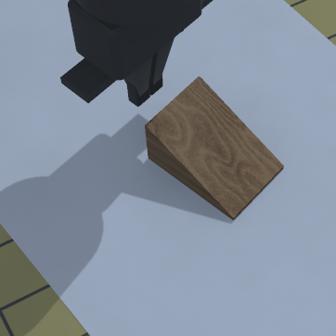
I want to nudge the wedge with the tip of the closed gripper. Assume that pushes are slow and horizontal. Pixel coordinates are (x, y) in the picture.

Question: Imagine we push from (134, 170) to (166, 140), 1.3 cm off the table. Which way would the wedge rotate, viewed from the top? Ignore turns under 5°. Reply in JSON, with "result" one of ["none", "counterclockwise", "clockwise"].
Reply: {"result": "clockwise"}
